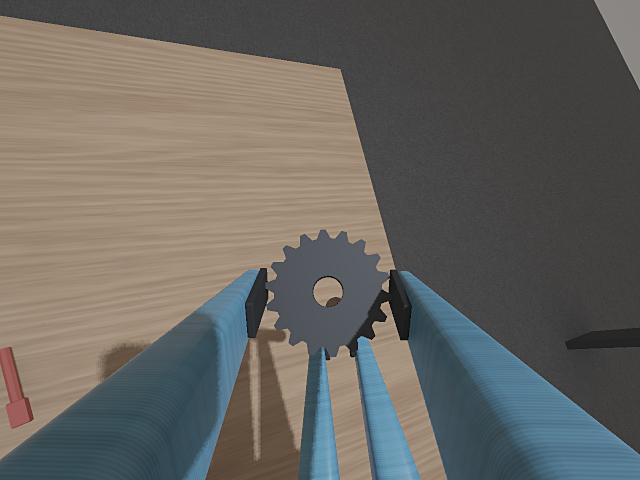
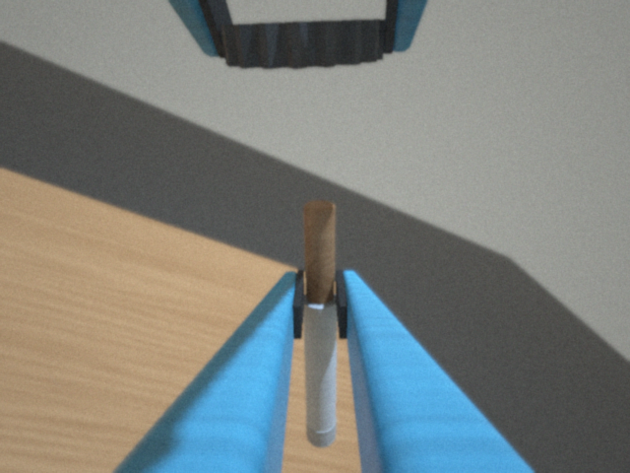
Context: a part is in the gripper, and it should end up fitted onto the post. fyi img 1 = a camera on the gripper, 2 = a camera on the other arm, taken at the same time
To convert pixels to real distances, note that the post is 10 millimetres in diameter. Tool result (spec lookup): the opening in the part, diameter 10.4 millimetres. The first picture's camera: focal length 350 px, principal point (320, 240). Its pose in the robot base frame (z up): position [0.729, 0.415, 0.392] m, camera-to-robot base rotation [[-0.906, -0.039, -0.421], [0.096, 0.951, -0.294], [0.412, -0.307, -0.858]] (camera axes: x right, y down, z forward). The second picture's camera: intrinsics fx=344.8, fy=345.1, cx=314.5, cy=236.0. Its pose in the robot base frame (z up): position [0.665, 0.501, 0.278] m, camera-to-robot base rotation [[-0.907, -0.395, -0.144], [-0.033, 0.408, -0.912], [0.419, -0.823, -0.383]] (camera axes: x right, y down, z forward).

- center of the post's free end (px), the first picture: (336, 307)
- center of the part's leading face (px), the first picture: (328, 292)
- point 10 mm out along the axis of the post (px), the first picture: (336, 304)
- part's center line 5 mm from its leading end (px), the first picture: (328, 291)
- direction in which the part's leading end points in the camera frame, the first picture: [0.02, 0.17, 0.98]
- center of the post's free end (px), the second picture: (319, 204)
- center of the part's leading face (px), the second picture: (304, 61)
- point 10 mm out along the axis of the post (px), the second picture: (319, 172)
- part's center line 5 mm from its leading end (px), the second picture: (303, 40)
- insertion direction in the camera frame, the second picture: [0.01, 0.92, 0.38]
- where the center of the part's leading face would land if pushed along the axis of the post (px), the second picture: (307, 204)
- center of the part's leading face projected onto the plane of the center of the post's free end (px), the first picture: (328, 307)

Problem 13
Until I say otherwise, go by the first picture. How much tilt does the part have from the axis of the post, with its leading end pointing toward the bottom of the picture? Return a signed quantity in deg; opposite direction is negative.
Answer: -9

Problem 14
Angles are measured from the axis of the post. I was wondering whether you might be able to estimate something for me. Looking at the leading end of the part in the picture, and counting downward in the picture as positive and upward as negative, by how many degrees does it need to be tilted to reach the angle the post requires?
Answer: +9°

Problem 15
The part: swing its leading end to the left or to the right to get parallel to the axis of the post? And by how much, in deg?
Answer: 0 degrees

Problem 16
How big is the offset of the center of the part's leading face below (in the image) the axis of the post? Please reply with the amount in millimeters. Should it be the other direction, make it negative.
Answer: 0.1

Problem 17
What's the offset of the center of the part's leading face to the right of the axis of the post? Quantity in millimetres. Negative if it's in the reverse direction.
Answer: -3.7

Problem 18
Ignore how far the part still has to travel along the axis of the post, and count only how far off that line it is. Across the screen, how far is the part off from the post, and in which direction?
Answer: 3.7 mm to the left

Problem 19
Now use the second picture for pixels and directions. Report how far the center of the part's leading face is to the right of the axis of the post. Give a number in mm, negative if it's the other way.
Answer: -3.7

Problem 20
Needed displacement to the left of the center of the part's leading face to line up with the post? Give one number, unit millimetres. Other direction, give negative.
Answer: -3.7
